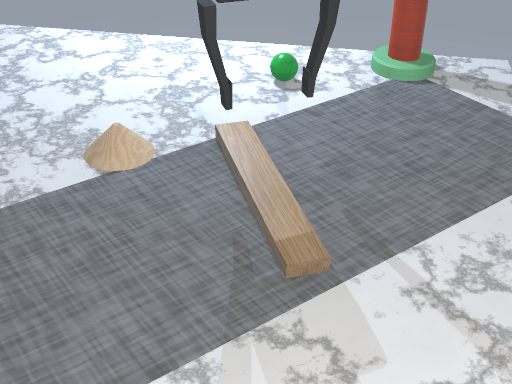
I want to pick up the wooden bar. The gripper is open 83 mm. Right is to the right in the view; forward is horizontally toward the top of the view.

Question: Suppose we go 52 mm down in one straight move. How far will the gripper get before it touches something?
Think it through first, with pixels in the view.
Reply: Path of the gripper's tip: (267, 100) to (266, 144)
Height above the table: 76 mm to 24 mm
Nothing is in the way.
Answer: All the way
